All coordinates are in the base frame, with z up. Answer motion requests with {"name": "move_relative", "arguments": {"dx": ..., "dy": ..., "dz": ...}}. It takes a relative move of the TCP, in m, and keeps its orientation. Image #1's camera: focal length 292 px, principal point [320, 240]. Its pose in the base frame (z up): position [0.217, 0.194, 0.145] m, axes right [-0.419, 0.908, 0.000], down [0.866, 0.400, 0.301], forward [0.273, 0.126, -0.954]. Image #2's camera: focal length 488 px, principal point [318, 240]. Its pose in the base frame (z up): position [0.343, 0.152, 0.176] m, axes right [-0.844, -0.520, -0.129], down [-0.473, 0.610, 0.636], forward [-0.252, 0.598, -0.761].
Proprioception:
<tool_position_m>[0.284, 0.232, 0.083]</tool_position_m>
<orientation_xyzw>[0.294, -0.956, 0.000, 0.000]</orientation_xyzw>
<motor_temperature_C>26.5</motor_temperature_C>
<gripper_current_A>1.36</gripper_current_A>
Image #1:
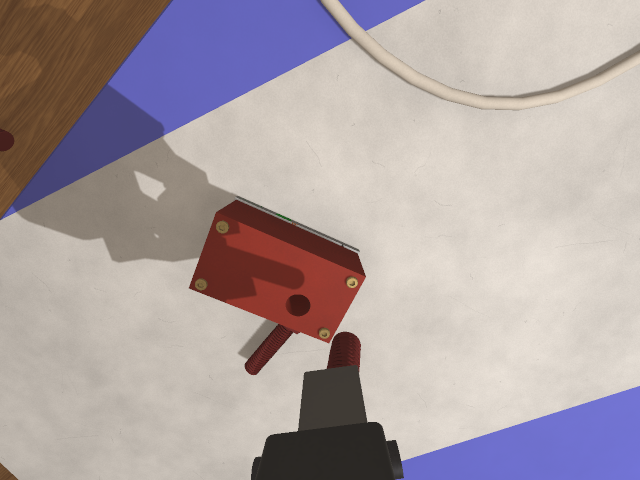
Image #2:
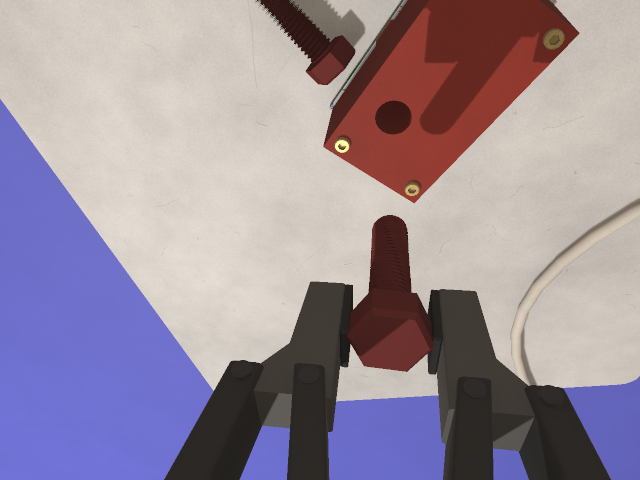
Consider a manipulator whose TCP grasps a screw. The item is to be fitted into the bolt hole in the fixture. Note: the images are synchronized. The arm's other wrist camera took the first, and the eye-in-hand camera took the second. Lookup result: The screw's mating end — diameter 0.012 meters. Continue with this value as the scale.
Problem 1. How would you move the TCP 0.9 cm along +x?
{"name": "move_relative", "arguments": {"dx": 0.009, "dy": 0.000, "dz": 0.000}}
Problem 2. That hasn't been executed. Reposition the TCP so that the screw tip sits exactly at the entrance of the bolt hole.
{"name": "move_relative", "arguments": {"dx": 0.013, "dy": -0.019, "dz": -0.037}}
